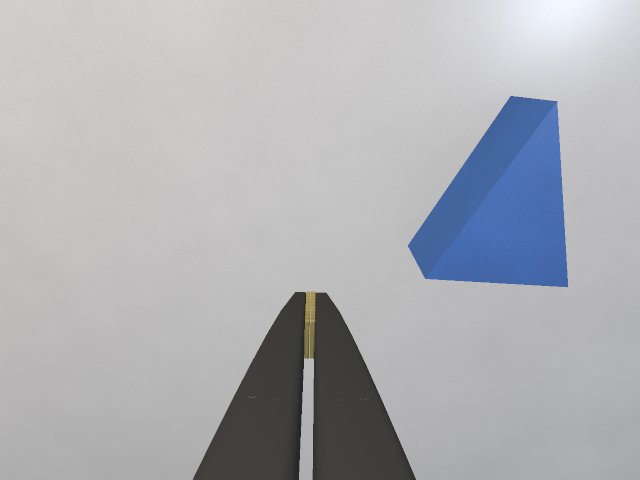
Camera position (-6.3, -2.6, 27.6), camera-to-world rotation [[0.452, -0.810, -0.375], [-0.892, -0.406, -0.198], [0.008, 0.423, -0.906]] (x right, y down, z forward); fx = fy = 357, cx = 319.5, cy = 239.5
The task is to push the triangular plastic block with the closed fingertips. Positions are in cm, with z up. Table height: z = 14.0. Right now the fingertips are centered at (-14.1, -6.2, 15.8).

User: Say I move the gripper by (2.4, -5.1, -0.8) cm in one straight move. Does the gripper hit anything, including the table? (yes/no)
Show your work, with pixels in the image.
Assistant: Path of the gripper's tip: (310, 309) to (444, 300)
Height above the table: 1.8 cm to 0.9 cm
Nothing is in the way.
Answer: no

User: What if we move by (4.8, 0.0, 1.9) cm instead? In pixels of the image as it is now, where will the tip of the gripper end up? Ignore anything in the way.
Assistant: (379, 229)

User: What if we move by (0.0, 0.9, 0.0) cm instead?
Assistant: (288, 300)

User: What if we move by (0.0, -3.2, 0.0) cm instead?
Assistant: (378, 336)

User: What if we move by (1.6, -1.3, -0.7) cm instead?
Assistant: (357, 282)
